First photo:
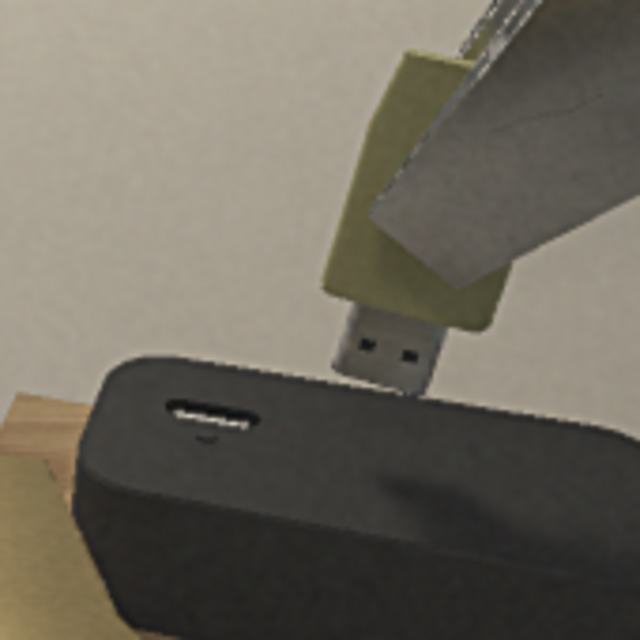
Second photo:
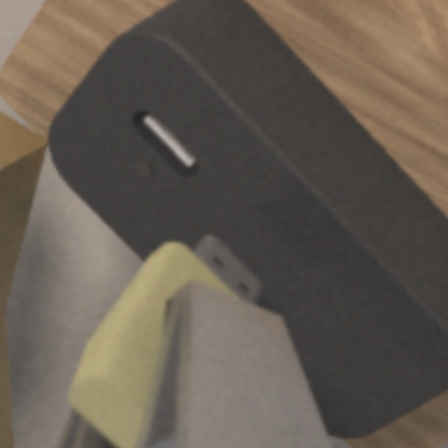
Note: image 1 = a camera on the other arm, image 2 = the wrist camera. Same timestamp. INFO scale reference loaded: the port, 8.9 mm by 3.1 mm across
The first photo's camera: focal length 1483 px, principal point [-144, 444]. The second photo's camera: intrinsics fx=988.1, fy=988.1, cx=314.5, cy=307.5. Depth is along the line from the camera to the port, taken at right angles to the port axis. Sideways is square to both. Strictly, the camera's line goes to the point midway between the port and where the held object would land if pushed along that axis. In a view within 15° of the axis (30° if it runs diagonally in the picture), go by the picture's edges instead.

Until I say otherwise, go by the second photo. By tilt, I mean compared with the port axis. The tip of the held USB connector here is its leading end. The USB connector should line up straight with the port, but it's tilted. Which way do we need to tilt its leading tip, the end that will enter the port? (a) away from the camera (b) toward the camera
b
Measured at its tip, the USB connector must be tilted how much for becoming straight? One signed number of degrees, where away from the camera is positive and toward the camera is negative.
-10.8°
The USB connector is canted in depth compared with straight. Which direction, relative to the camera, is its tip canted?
Away from the camera
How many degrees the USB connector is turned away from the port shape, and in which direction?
3.9° clockwise
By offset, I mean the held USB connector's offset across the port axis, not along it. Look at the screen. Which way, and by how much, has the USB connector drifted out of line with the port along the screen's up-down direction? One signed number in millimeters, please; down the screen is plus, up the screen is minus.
+13.6 mm
